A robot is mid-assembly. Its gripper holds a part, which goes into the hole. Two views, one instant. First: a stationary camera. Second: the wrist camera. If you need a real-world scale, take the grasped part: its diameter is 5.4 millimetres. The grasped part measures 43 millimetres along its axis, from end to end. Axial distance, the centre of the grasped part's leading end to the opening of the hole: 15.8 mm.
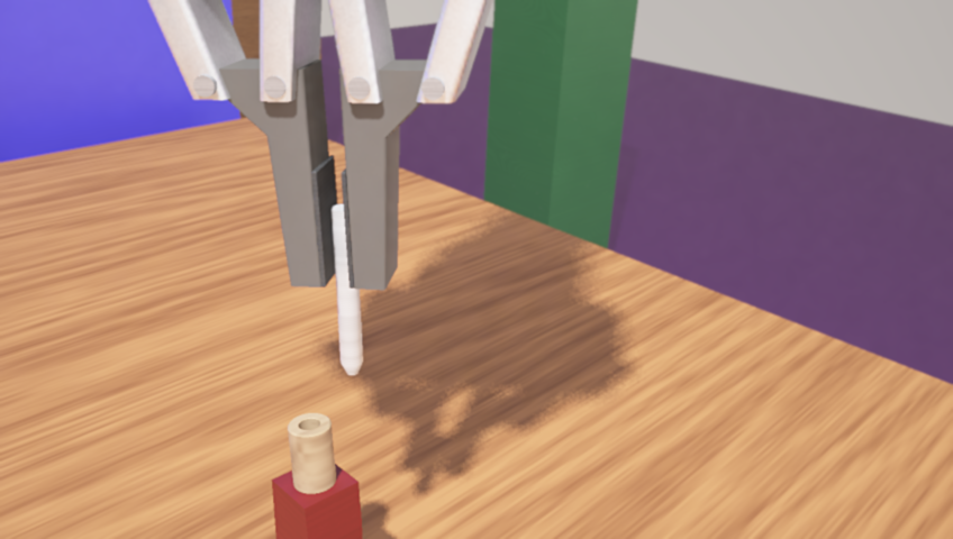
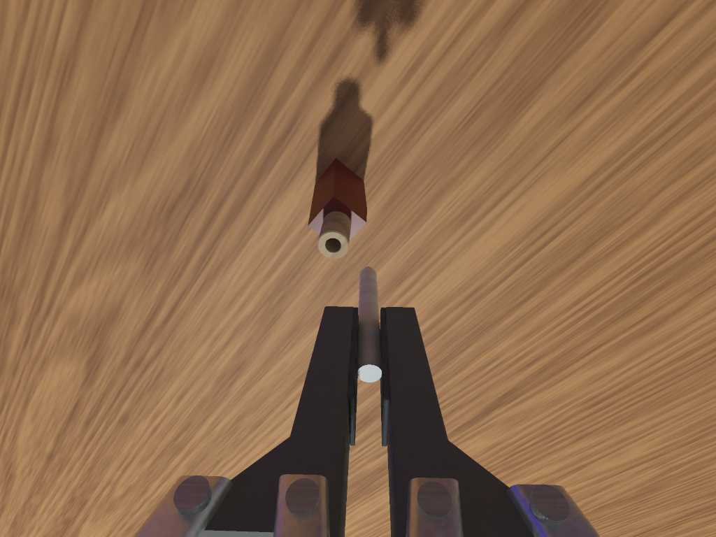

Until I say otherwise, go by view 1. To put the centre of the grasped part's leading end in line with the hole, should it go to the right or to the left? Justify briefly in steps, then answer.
Tip at (352, 372), hole at (309, 423)
Gap along the axis ≈ 15.8 mm
Pushed straight in, it lands at (356, 427)
Its miss has a component of 46.8 px to the right
Scale that way ≈ 3.98 px/mm
Offset = 46.8 / 3.98 = 11.8 mm
Answer: Left
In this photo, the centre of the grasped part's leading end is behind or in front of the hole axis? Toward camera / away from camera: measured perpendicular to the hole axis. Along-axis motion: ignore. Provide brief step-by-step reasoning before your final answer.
View 1: tip at (352, 372), hole at (309, 423)
View 2: tip at (368, 270), hole at (333, 245)
Let g be the gap along the axis, d the offset away from view 1's camera, and s the offset to the right in view 1
s ≈ 11.8 mm
In view 1 it looks 11.0 mm out along the axis: 0.85 g + 0.53 d - 0.02 s = 11.0
In view 2 it looks 5.5 mm out along the axis: 0.48 g - 0.76 d - 0.45 s = 5.5
Solving: g = 15.8 mm, d = -4.2 mm
Answer: In front
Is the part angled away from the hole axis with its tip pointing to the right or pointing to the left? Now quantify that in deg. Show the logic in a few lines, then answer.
Tip at (352, 372)
30 mm back along its center line: (346, 259)
If it were straight, that would be at (344, 260)
The difference has a component of 2.2 px to the right
At about 4.32 px/mm, that's 2.2 / 4.32 = 0.5 mm
Its tail end leans asin(0.5 / 30) = 1° that way, so its tip points to the left
Answer: Left, 1°
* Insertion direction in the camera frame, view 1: [0.01, 0.92, 0.38]
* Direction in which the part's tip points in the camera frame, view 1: [-0.01, 0.93, 0.37]
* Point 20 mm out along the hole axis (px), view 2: (327, 276)
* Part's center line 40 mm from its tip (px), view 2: (369, 364)
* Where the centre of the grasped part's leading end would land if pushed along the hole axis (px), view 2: (368, 246)
